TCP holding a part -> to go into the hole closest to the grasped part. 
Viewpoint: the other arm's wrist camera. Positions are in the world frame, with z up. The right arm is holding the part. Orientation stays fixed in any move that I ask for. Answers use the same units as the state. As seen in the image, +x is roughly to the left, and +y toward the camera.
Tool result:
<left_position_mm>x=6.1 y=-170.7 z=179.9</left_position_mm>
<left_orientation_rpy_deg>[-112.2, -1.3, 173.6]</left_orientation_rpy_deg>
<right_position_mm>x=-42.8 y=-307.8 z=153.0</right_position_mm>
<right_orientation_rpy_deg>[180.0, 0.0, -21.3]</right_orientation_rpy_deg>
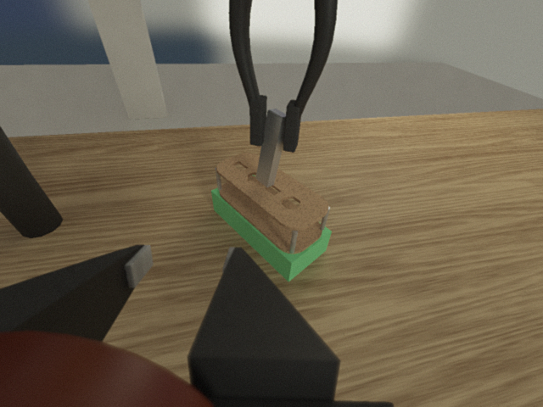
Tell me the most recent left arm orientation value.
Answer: [-112.2, -1.3, 173.6]
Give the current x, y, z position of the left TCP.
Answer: x=6.1 y=-170.7 z=179.9
